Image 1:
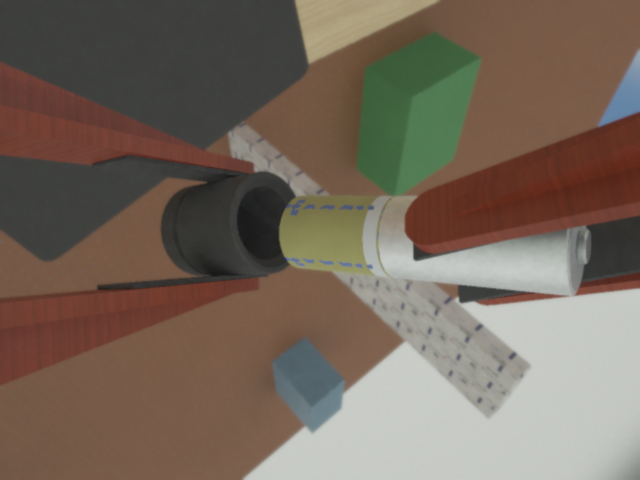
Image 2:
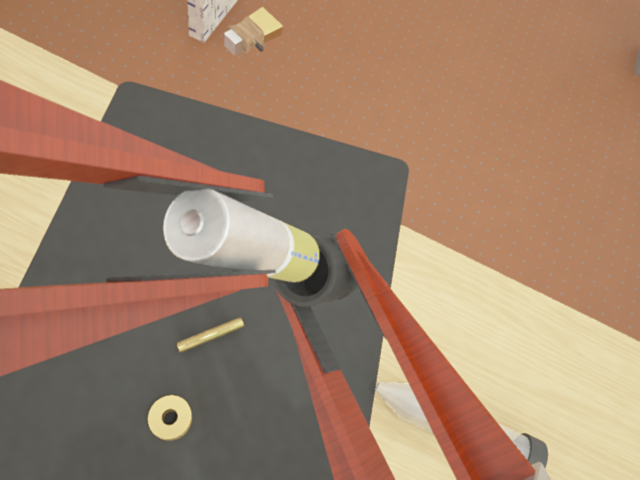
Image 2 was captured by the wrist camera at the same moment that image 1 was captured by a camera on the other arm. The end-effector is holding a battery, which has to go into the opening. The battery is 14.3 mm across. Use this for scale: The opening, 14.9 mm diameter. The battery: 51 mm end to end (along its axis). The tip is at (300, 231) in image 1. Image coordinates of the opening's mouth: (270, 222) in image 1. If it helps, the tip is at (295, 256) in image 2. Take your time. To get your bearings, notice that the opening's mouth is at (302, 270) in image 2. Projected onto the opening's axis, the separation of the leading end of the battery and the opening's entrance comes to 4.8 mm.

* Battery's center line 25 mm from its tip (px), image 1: (417, 237)
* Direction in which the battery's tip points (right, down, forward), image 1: [-0.82, -0.05, 0.58]
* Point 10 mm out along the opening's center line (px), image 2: (286, 271)
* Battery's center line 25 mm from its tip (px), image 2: (254, 243)
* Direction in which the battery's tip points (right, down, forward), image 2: [0.34, 0.15, 0.93]
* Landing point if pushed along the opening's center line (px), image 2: (302, 256)
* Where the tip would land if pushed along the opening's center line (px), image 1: (283, 233)
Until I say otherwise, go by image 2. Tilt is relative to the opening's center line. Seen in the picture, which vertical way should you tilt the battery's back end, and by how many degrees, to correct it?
Down, 7.0°
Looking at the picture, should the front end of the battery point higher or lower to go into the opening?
higher
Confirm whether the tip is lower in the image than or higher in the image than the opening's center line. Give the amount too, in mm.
Higher, 4.1 mm
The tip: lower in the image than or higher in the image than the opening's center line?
Higher
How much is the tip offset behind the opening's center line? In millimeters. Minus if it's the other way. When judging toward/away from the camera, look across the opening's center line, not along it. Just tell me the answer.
-0.2
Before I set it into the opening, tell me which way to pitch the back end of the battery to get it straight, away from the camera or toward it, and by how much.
Away from the camera by 3.6°
